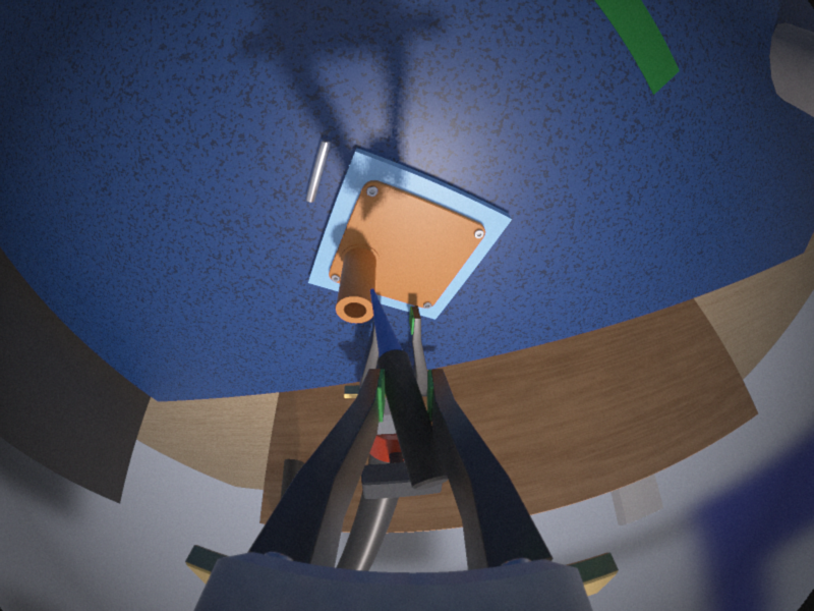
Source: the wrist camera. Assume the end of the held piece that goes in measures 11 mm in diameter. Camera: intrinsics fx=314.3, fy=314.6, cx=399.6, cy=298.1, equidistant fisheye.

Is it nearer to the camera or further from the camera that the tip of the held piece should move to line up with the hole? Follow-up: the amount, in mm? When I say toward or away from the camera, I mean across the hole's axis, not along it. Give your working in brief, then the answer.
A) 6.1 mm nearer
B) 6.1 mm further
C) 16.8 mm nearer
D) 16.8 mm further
Leading end at [372, 290], hole at [355, 310]
Gap along the axis ≈ 0.4 mm
Pushed straight in, it lands at [372, 289]
Its miss has a component of 22.0 px nearer to the camera
Scale that way ≈ 1.31 px/mm
Offset = 22.0 / 1.31 = 16.8 mm
Answer: D
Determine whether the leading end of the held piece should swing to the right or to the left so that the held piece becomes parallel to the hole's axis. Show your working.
Leading end at [372, 290]
50 mm back along its center line: [396, 372]
If it were straight, that would be at [368, 375]
The difference has a component of 27.4 px to the right
At about 2.43 px/mm, that's 27.4 / 2.43 = 11.3 mm
Its back end leans asin(11.3 / 50) = 13° that way, so its leading end points to the left
Answer: right
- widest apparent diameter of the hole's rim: 23 px
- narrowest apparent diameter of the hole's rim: 16 px
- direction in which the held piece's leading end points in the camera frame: [-0.26, -0.69, 0.68]
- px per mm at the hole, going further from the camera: 1.2
